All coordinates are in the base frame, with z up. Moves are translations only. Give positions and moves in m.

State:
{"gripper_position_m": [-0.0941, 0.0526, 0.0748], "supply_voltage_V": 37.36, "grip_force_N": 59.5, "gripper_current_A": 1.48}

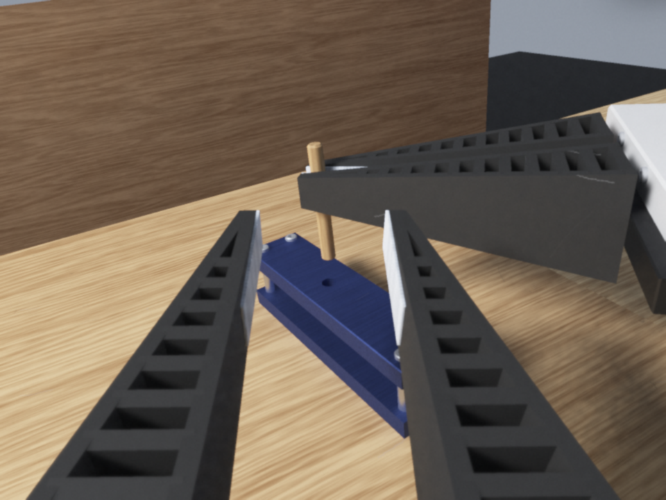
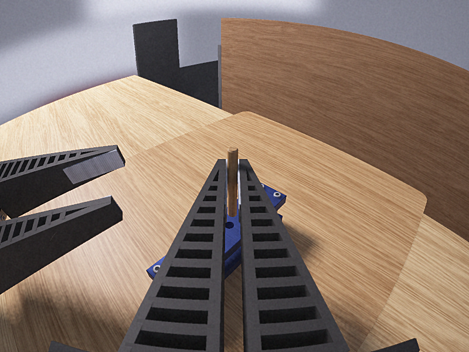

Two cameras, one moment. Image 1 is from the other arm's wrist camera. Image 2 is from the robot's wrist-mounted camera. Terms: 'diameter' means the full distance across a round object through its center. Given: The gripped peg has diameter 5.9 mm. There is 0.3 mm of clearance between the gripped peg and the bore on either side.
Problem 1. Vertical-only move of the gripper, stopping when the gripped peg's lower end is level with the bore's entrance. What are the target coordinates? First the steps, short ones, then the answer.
Now at [-0.0941, 0.0526, 0.0748]
Move by [0.0000, 0.0000, -0.0108]
x: -0.0941 + 0.0000 = -0.0941
y: 0.0526 + 0.0000 = 0.0526
z: 0.0748 - 0.0108 = 0.0640
Answer: [-0.0941, 0.0526, 0.0640]
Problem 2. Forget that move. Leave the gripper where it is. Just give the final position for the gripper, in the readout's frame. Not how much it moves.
[-0.0941, 0.0526, 0.0748]
